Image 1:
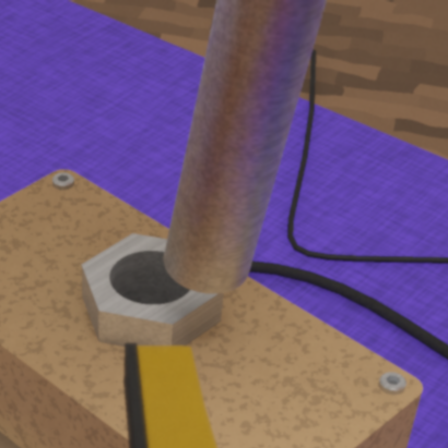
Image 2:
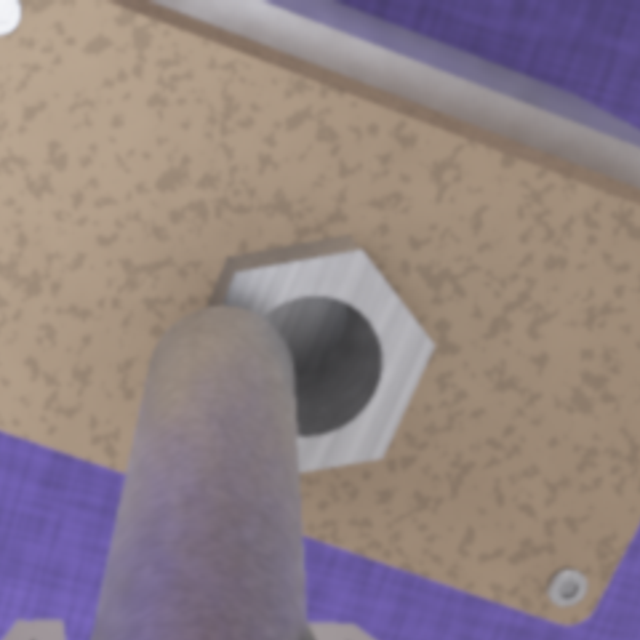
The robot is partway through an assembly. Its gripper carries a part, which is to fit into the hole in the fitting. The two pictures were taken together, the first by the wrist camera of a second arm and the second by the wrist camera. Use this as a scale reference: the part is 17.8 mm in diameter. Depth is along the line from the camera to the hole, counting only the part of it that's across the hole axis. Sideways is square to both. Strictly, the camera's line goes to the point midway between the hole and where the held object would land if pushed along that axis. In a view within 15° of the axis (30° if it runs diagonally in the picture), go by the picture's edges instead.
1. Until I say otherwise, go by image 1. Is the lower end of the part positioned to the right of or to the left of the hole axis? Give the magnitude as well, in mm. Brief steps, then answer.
Tip at (206, 263), hole at (151, 277)
Gap along the axis ≈ 9.0 mm
Pushed straight in, it lands at (203, 296)
Its miss has a component of 52.8 px right
Scale that way ≈ 4.72 px/mm
Offset = 52.8 / 4.72 = 11.2 mm
Answer: 11.2 mm right

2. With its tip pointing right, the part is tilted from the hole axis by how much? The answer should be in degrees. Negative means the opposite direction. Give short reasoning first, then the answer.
Tip at (206, 263)
50 mm back along its center line: (257, 55)
If it were straight, that would be at (224, 41)
The difference has a component of 33.2 px right
At about 5.75 px/mm, that's 33.2 / 5.75 = 5.8 mm
Its tail end leans asin(5.8 / 50) = 7° that way, so its tip points left
Answer: -7

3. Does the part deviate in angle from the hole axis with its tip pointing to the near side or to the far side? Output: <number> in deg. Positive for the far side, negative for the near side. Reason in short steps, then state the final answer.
If it were straight, the part would be seen about 51° from end-on
It's seen about 48° from end-on
Its tail end leans 51 - 48 = 3° to the near side, so its tip points to the far side
Answer: 3

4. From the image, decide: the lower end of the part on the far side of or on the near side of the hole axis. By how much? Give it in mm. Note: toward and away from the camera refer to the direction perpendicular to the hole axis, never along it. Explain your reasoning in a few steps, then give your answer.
Image 1: tip at (206, 263), hole at (151, 277)
Image 2: tip at (220, 378), hole at (310, 367)
Let g be the gap along the axis, d the offset away from image 1's camera, and s the offset to the right in image 1
s ≈ 11.2 mm
In image 1 it looks 3.2 mm out along the axis: 0.77 g + 0.64 d - 0.02 s = 3.2
In image 2 it looks -4.4 mm out along the axis: 0.31 g + 0.93 d - 0.18 s = -4.4
Solving: g = 9.1 mm, d = -5.6 mm
Answer: 5.6 mm to the near side
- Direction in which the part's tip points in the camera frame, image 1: [-0.08, 0.63, 0.77]
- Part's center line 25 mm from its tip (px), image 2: (216, 434)
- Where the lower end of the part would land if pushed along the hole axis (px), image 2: (212, 358)
